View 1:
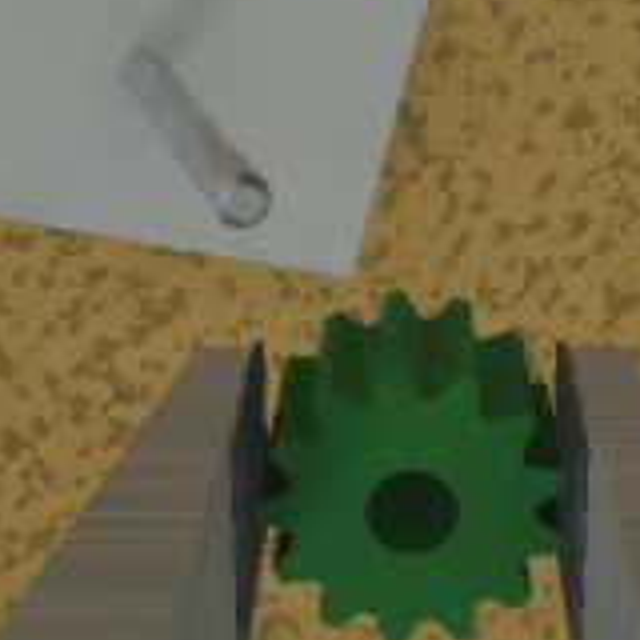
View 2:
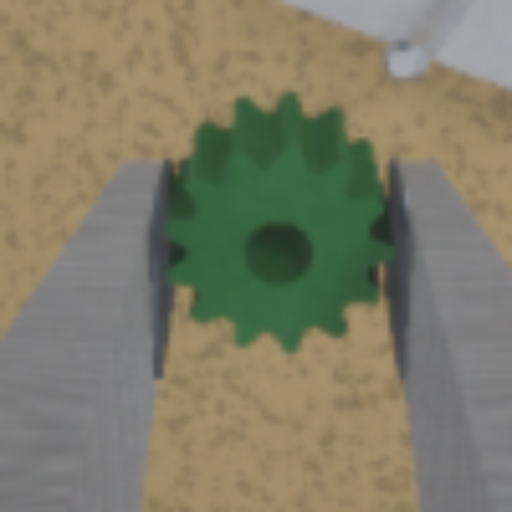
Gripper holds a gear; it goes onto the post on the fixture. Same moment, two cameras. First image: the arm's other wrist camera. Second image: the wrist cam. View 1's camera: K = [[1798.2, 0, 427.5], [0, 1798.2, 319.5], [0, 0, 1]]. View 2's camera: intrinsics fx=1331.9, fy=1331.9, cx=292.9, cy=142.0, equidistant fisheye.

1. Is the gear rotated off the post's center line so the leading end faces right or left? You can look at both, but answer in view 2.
Left
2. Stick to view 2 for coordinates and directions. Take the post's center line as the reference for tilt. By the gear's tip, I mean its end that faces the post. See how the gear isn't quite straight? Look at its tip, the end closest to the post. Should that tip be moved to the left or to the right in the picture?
Right
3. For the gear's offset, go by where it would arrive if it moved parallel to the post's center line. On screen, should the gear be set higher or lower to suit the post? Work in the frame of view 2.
lower
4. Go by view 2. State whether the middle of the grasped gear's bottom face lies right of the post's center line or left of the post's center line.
Left
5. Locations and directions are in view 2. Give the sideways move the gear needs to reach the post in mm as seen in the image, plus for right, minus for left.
+1 mm
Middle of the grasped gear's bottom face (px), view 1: (412, 421)
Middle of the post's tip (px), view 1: (245, 203)
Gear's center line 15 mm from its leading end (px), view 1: (412, 509)
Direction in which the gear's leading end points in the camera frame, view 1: [-0.01, -0.36, 0.93]
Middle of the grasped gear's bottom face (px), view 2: (278, 188)
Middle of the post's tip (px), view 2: (401, 64)
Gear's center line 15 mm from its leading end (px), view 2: (278, 251)
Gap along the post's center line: 52 mm
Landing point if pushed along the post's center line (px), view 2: (394, 50)
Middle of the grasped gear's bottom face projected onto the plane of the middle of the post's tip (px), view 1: (257, 221)
